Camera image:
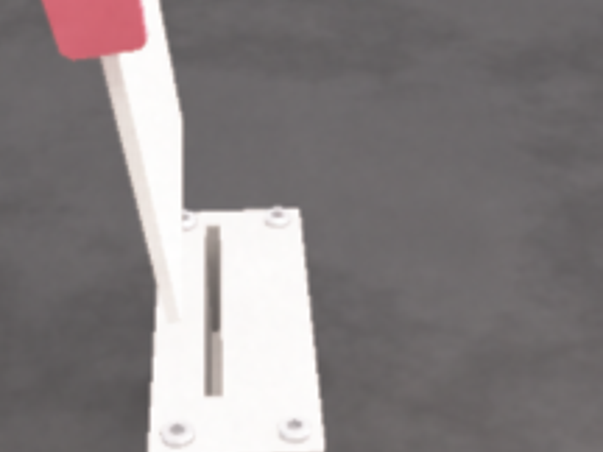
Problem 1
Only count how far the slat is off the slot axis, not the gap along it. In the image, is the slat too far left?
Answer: Yes
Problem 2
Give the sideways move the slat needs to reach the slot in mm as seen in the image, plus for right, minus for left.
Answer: +6.8 mm
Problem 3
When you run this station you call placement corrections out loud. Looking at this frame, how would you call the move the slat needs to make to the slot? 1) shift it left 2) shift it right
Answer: 2
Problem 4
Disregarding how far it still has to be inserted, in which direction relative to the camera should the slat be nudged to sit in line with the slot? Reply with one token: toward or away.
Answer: toward
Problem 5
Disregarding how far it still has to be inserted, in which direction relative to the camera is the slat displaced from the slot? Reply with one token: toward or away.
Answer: away
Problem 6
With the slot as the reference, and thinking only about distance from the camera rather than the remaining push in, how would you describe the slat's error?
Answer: Further from the camera than the target
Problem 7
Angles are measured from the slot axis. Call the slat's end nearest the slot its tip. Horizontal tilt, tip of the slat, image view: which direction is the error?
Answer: Right
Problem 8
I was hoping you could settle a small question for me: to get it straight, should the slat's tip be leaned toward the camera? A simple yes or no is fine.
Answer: Yes
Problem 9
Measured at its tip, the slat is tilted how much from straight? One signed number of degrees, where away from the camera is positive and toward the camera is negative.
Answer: +8.4°
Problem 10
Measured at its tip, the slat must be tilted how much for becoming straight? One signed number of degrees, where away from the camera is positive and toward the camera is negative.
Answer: -8.4°
